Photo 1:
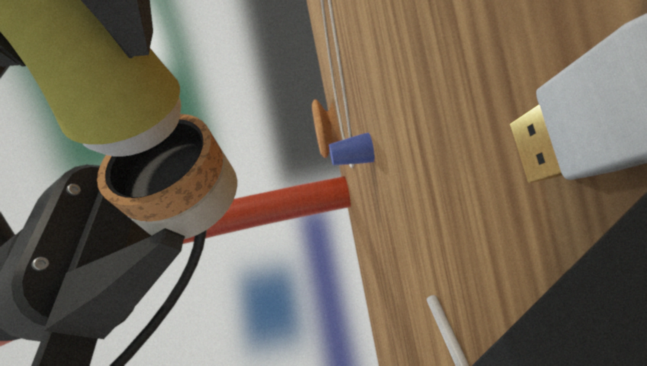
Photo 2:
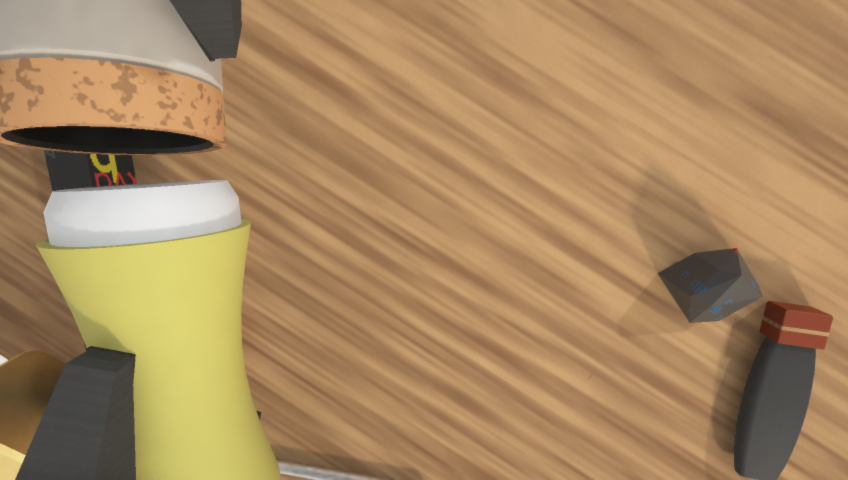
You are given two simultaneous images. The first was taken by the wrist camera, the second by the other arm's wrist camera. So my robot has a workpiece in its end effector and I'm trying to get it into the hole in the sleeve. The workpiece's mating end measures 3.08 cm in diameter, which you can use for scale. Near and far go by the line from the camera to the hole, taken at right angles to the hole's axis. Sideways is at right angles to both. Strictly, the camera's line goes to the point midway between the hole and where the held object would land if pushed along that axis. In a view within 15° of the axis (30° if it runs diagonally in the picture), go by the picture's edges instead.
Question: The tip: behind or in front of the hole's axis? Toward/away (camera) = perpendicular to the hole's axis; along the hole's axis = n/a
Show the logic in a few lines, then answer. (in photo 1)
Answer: Photo 1: tip at (135, 123), hole at (154, 155)
Photo 2: tip at (147, 185), hole at (118, 142)
Let g be the gap along the axis, d the offset away from photo 1's camera, and s the offset to the right in photo 1
s ≈ 2.0 mm
In photo 1 it looks 10.9 mm out along the axis: 0.81 g + 0.59 d - 0.01 s = 10.9
In photo 2 it looks 7.6 mm out along the axis: 0.99 g - 0.14 d + 0.04 s = 7.6
Solving: g = 8.6 mm, d = 6.8 mm
So: behind
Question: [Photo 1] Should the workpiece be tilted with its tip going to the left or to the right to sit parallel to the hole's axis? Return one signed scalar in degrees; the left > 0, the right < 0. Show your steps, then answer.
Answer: Tip at (135, 123)
30 mm back along its center line: (75, 33)
If it were straight, that would be at (61, 35)
The difference has a component of 12.1 px to the right
At about 4.33 px/mm, that's 12.1 / 4.33 = 2.8 mm
Its rear end leans asin(2.8 / 30) = 5° that way, so its tip points to the left
So: -5
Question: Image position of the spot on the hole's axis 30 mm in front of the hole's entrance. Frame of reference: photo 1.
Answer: (87, 78)
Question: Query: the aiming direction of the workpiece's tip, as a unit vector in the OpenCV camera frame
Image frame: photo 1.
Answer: [0.07, 0.60, 0.80]
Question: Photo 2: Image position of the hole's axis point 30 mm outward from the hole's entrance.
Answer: (131, 298)
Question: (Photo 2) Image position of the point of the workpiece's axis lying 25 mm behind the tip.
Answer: (167, 314)
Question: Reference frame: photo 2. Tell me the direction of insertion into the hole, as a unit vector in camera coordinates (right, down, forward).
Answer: [-0.04, -1.00, -0.06]
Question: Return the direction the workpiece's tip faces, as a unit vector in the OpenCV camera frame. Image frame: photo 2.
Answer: [-0.05, -0.98, -0.18]
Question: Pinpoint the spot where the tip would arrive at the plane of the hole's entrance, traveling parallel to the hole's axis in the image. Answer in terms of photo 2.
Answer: (143, 138)
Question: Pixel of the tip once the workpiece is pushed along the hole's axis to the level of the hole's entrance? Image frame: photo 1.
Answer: (151, 141)
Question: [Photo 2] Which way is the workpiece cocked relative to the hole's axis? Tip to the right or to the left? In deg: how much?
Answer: 4° left
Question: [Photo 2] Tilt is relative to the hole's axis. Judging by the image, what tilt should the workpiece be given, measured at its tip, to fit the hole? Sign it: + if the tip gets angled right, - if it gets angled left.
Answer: 4°
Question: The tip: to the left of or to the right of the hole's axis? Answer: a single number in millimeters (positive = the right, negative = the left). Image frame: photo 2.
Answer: +3.9
